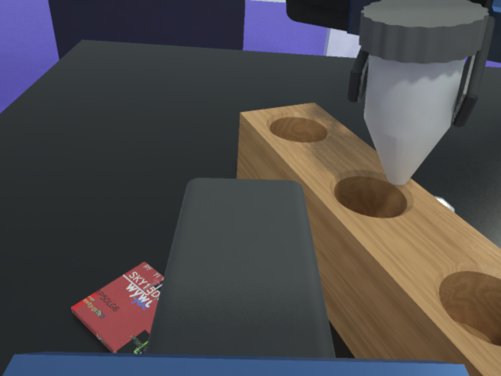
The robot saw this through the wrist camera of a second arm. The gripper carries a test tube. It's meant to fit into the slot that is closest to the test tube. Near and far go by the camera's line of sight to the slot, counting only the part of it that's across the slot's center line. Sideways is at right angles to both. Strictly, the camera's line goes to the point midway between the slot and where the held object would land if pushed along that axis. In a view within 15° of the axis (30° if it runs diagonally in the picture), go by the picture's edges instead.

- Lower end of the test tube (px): x=397, y=179
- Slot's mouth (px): x=371, y=192
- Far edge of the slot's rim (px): x=376, y=174
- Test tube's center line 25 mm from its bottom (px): x=406, y=120
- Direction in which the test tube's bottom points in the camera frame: [0.07, 0.81, 0.58]
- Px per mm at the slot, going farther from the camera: 1.3
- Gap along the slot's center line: 11 mm
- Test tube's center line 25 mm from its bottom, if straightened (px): x=415, y=120
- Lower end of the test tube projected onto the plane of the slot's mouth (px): x=390, y=202
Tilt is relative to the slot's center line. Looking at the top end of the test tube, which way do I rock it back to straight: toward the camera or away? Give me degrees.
Away from the camera, 3°
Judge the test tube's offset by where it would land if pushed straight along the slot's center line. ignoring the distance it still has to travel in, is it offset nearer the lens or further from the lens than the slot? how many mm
nearer the lens, 4 mm
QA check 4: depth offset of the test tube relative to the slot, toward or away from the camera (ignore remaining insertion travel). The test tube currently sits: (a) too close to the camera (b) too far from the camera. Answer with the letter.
a
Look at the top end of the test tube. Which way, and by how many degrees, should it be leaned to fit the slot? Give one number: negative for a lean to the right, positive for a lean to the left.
-7°
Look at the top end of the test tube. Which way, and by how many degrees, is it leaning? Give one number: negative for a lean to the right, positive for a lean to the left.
+7°
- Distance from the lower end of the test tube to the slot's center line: 9 mm
